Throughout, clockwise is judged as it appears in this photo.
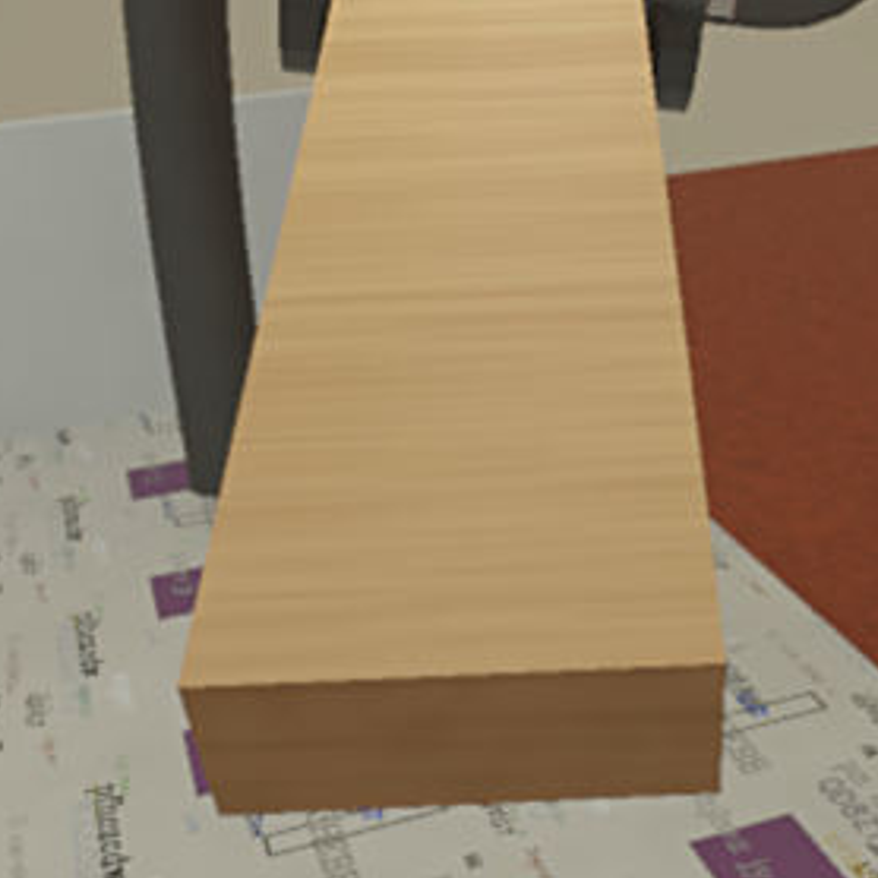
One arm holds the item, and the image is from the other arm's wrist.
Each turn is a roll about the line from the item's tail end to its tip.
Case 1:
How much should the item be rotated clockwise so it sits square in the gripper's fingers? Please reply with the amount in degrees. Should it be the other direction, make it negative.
9
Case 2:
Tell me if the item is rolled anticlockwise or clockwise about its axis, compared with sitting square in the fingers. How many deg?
anticlockwise, 9 degrees
